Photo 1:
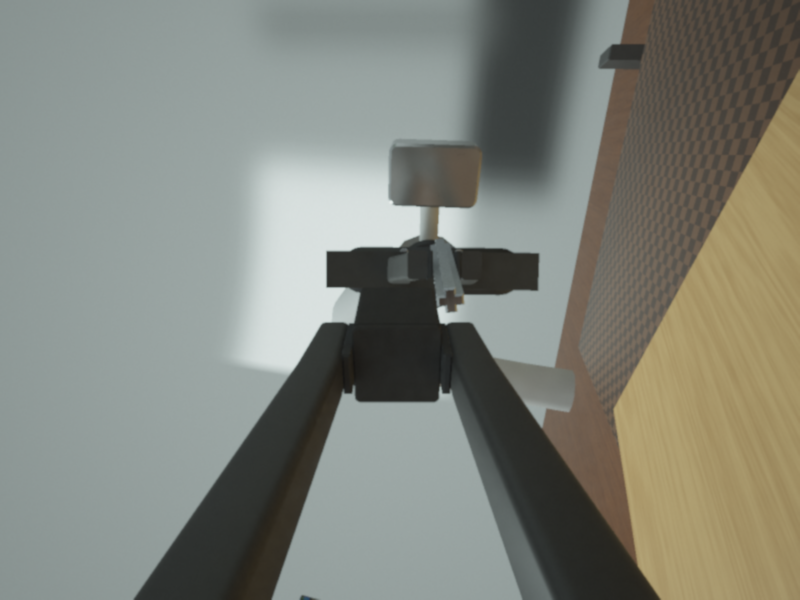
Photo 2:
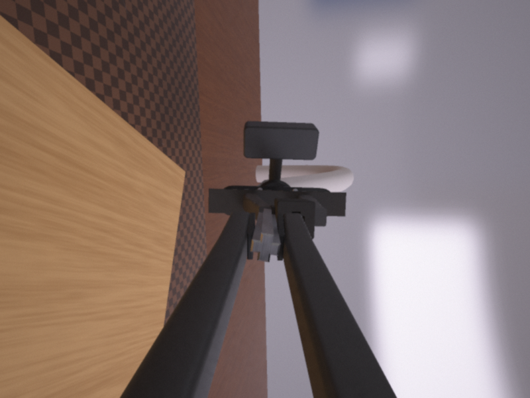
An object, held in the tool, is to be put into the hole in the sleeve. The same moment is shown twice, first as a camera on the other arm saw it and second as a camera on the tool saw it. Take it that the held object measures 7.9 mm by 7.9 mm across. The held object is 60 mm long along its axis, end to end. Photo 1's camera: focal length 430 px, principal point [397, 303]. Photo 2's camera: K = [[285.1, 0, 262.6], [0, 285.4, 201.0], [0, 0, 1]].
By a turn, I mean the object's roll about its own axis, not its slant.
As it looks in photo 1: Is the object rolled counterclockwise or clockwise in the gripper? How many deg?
7° counterclockwise
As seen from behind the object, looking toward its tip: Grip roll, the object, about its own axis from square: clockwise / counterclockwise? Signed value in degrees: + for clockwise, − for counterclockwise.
+7
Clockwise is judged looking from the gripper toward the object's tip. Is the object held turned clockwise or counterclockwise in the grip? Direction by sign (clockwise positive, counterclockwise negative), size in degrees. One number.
+7
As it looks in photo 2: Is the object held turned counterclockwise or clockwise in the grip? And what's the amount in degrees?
7° clockwise
